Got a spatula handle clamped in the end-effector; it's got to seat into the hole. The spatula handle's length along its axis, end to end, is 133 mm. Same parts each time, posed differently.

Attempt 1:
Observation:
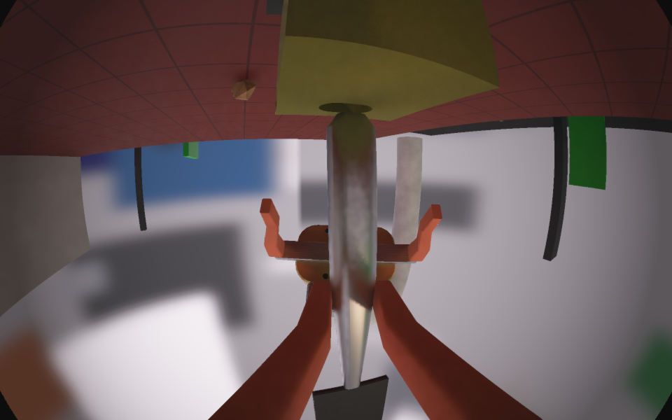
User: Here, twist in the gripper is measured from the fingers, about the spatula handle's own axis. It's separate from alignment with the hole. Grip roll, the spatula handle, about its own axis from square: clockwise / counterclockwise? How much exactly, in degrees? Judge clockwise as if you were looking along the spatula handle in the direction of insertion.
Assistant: 15 degrees clockwise
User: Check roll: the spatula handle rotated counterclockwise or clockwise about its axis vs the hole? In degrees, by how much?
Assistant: 0 degrees
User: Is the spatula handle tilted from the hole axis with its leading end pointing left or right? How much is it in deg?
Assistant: 1 degree left
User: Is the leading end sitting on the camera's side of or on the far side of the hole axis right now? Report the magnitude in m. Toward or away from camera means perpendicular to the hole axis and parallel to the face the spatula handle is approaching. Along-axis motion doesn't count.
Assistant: 0.001 m to the camera's side
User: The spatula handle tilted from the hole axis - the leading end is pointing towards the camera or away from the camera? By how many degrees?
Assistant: 4 degrees away
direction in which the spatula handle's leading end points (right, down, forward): [-0.02, -0.99, -0.10]

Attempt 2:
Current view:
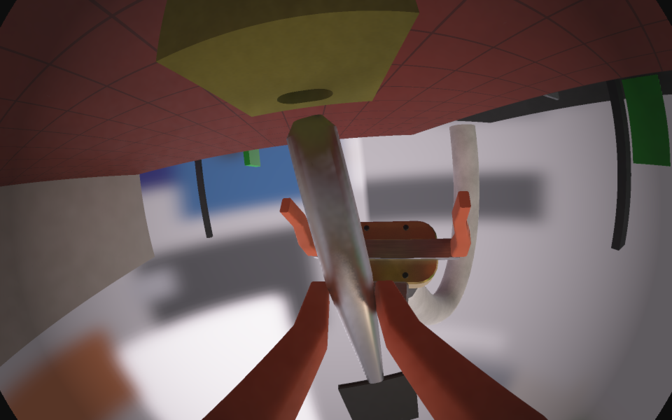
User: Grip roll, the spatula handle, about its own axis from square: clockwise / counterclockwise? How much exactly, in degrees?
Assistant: 0 degrees
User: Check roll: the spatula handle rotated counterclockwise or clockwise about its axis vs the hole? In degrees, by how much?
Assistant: 0 degrees
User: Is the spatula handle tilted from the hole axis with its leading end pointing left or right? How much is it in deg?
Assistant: 8 degrees left
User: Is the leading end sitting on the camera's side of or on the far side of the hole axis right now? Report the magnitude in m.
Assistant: 0.000 m
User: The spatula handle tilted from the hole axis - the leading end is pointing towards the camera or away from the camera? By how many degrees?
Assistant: 2 degrees away
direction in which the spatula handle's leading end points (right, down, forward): [-0.25, -0.96, -0.14]

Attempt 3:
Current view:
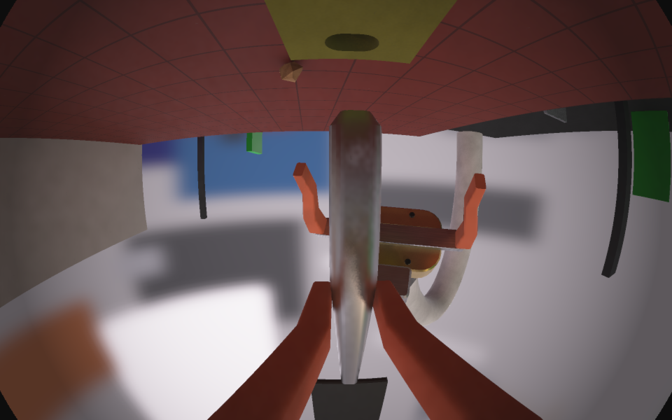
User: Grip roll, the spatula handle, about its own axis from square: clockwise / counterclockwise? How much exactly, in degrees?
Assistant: 0 degrees
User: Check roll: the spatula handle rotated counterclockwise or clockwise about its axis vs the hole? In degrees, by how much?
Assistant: 0 degrees
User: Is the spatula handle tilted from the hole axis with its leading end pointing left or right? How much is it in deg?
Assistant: 0 degrees
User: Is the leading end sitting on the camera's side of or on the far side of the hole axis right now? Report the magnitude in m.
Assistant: 0.000 m
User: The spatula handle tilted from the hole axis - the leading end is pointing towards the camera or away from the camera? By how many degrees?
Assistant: 0 degrees
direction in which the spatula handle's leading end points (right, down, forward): [0.00, -0.99, -0.17]

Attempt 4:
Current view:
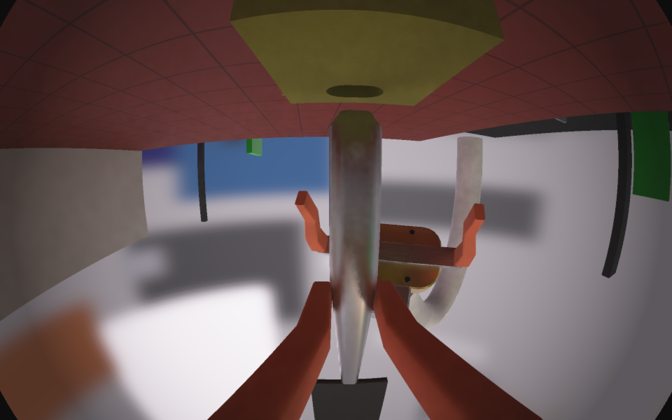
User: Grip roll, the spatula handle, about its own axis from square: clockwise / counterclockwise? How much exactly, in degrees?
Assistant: 0 degrees
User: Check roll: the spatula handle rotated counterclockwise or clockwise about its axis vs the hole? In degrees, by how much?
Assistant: 0 degrees
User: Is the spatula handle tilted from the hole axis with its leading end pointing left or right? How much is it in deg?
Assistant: 0 degrees
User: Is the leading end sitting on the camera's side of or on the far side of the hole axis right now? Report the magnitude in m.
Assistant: 0.000 m
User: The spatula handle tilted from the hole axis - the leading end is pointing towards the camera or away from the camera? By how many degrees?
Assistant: 0 degrees
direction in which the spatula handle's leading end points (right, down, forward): [0.00, -0.99, -0.17]

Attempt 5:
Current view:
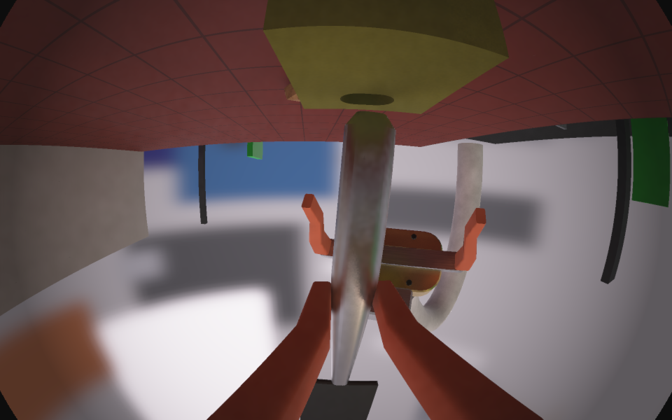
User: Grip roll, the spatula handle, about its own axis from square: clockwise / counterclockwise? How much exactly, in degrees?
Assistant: 0 degrees
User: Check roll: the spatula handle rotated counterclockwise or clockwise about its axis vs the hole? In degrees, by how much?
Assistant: 0 degrees
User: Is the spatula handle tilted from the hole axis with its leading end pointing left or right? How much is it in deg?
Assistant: 4 degrees right
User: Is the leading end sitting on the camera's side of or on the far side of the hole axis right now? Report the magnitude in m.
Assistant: 0.003 m to the camera's side
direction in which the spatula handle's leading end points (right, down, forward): [0.09, -0.98, -0.15]

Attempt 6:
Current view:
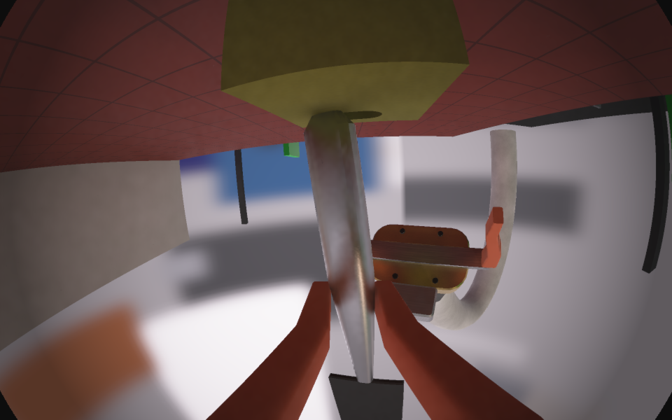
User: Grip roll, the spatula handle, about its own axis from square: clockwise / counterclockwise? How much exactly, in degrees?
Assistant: 19 degrees counterclockwise
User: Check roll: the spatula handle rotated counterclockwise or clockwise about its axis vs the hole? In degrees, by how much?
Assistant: 10 degrees counterclockwise
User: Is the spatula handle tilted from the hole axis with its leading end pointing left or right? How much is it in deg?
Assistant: 5 degrees left
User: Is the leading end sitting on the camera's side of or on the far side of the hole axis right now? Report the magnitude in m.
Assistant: 0.006 m to the camera's side
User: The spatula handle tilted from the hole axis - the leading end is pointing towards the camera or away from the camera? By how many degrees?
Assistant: 0 degrees
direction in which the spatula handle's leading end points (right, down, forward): [-0.15, -0.97, -0.17]

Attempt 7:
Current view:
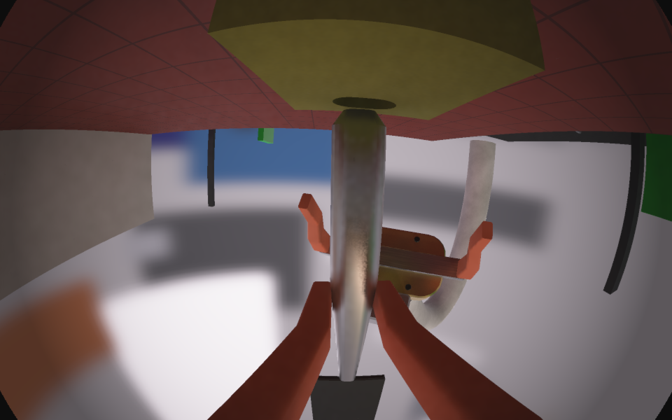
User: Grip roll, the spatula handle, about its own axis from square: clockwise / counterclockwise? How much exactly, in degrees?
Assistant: 0 degrees
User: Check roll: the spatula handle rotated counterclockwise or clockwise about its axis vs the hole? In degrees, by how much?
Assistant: 2 degrees clockwise
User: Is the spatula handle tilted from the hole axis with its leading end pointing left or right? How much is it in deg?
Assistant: 2 degrees left
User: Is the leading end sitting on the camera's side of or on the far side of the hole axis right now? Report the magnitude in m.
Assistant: 0.004 m to the far side
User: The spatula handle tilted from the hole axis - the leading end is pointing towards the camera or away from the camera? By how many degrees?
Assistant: 1 degree towards
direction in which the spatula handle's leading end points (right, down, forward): [0.02, -0.98, -0.21]

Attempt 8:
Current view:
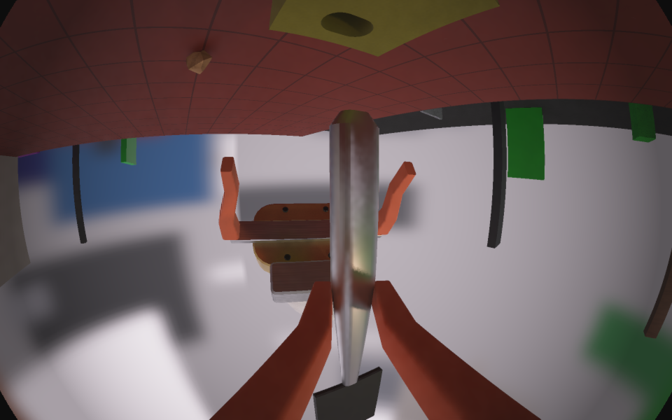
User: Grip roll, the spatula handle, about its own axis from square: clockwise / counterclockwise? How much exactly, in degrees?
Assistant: 28 degrees clockwise
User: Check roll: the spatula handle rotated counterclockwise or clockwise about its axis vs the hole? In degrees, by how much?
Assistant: 2 degrees counterclockwise
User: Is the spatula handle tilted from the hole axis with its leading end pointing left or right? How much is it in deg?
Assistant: 0 degrees
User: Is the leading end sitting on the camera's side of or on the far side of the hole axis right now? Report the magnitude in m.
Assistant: 0.003 m to the far side
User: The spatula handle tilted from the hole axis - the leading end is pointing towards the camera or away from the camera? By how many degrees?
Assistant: 0 degrees
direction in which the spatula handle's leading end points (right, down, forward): [0.00, -0.99, -0.16]
